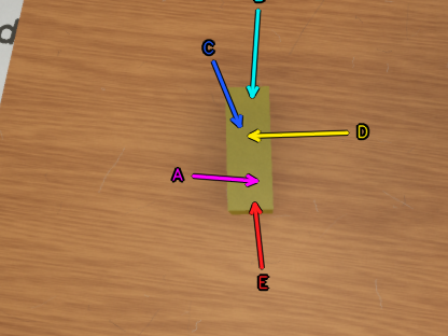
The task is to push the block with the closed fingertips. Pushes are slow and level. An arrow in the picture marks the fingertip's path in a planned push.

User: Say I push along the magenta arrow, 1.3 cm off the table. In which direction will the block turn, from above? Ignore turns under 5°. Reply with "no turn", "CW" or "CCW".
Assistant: CCW
